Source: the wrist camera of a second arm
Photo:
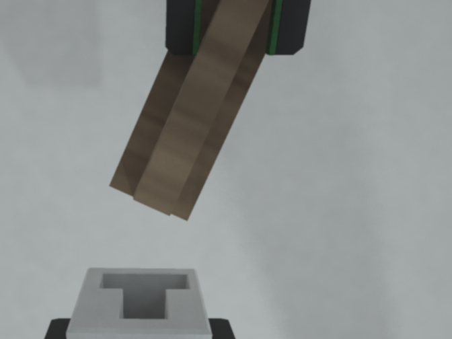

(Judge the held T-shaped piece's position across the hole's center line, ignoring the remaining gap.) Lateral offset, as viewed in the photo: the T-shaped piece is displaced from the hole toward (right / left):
Right
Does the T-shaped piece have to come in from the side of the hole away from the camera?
No
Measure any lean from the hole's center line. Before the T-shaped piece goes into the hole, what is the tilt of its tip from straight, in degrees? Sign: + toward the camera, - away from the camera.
+14°
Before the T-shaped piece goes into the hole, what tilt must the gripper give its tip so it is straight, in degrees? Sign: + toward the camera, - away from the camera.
-14°
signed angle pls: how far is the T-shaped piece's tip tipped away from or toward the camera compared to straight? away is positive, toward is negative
-14°
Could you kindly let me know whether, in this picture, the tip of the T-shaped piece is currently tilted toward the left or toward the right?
The tip is tilted toward the left.
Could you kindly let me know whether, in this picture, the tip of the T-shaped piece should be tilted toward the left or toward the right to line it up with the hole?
The tip should be tilted toward the right.
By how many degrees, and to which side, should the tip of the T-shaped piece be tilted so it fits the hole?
24° to the right
